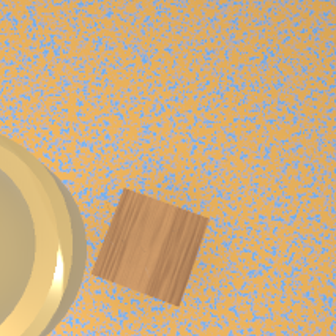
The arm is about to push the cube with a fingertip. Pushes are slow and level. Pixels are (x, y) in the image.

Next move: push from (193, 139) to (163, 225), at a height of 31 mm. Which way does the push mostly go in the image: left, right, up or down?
down

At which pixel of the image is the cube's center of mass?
(151, 247)

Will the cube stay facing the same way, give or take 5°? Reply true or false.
true
